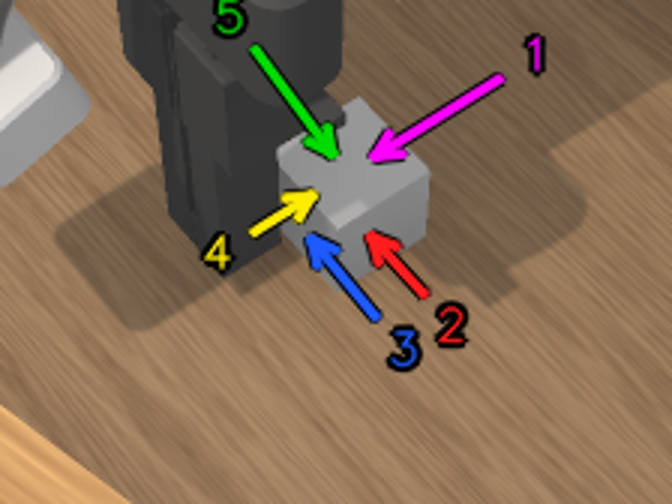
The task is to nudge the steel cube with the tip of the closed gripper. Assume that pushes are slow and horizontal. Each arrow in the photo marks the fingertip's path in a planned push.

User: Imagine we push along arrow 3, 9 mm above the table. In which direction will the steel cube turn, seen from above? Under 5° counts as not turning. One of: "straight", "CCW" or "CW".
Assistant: CW
